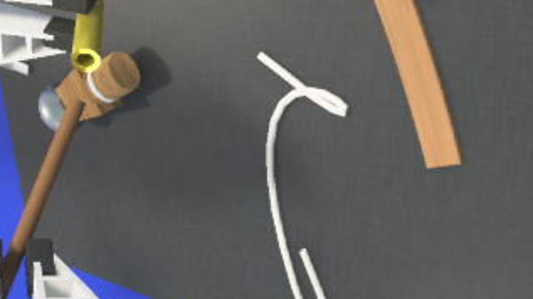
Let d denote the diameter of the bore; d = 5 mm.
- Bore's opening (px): (85, 60)
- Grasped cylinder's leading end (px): (77, 102)
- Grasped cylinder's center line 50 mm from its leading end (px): (9, 269)
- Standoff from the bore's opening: 8 mm
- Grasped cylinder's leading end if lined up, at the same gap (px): (83, 78)
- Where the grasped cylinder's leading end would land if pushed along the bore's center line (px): (79, 84)
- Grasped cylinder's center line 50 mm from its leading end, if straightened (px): (59, 247)
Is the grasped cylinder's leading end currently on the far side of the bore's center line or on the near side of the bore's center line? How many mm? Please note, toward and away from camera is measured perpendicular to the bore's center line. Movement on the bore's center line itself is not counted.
Far side, 9 mm
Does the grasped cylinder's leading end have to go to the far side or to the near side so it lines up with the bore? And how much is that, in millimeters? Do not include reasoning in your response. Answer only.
Near side, 9 mm
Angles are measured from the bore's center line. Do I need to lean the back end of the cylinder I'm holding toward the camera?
Yes.
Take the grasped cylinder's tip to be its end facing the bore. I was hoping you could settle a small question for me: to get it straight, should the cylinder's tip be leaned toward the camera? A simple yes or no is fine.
No
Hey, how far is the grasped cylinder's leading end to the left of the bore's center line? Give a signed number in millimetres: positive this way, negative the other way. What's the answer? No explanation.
1
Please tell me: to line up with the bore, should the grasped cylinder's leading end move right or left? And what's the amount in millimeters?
Right, 1 mm
